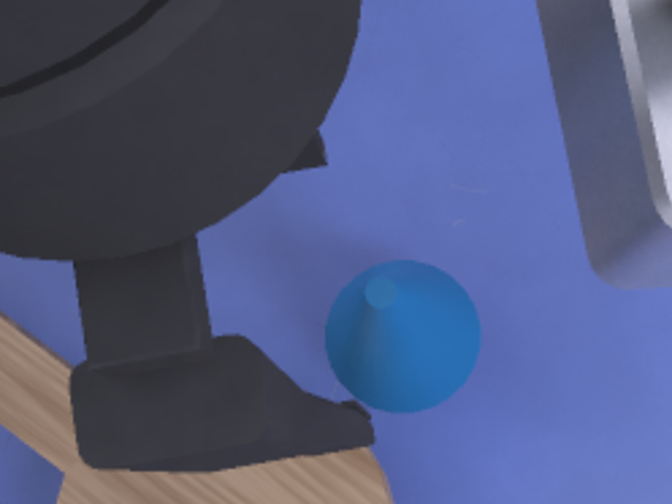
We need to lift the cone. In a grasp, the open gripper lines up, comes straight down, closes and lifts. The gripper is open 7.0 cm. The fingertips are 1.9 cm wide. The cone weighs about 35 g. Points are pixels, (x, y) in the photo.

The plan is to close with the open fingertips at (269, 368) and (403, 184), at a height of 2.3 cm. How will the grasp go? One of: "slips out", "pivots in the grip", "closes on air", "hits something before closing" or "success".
slips out
